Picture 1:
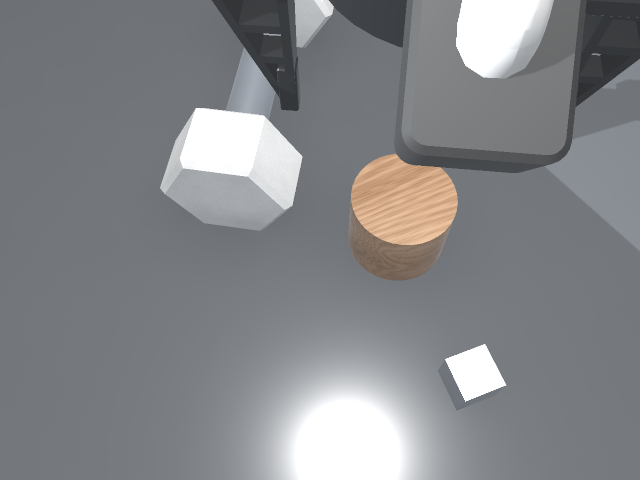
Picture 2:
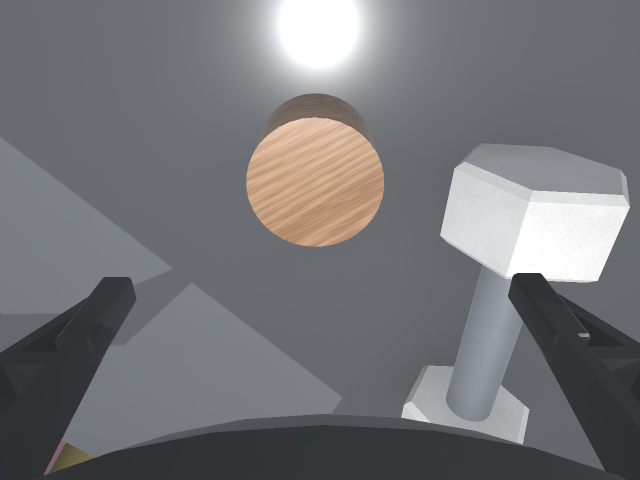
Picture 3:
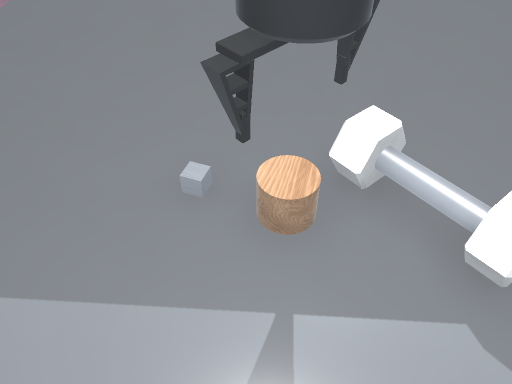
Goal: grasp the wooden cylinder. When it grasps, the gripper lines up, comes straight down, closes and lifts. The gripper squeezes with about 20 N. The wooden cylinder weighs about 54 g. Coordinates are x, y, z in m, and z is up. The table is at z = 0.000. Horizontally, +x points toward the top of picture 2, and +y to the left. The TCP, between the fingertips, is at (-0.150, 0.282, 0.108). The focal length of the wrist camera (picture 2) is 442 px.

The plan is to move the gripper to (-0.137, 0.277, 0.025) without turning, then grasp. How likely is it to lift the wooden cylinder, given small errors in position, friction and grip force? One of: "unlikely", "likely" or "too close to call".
too close to call

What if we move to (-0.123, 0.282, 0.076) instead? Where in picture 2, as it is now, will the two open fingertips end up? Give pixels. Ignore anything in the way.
(156, 145) and (487, 141)

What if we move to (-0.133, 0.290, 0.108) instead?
(84, 228) and (489, 224)

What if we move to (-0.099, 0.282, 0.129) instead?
(11, 90) and (629, 84)
